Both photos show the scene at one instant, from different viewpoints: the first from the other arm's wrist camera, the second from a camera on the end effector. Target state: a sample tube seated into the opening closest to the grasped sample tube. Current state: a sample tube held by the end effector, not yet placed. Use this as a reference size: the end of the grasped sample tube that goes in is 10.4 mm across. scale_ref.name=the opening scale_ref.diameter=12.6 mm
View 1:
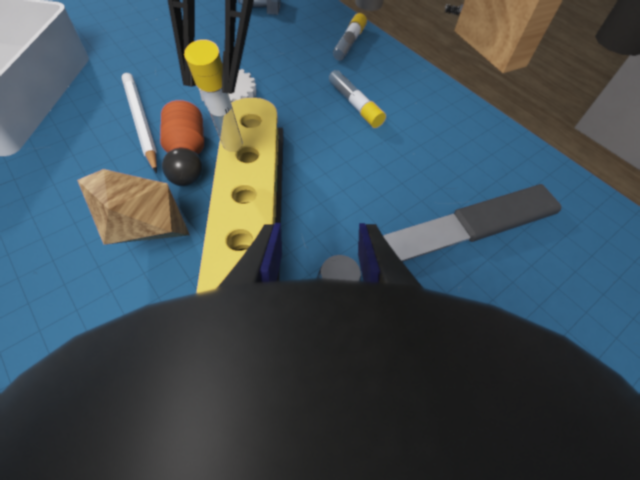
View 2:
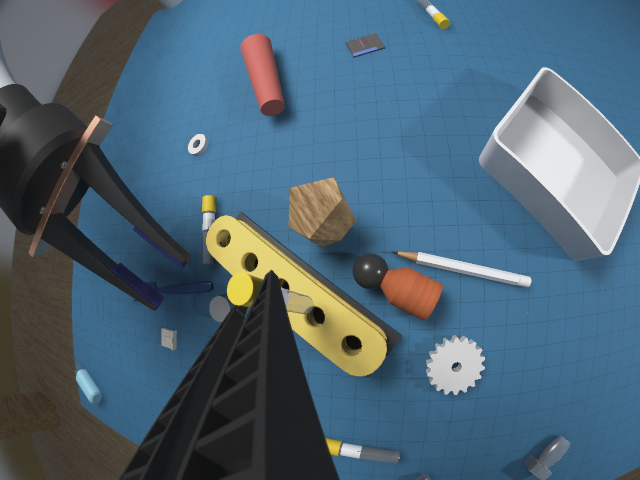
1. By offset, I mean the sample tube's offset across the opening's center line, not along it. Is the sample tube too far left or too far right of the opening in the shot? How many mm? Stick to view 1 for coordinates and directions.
Left, 6.8 mm
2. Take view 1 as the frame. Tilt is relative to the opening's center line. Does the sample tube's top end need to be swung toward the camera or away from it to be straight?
The top end needs to be swung away from the camera.
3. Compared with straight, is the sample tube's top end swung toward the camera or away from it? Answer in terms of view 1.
The top end is swung toward the camera.
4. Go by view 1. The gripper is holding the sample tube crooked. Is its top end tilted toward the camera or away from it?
toward
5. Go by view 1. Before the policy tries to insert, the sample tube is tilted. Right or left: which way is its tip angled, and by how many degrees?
Right, 5 degrees
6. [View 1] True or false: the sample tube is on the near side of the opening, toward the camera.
True
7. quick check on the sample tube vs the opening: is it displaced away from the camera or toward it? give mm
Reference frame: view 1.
toward the camera, 4.6 mm
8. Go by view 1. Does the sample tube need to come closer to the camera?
No.
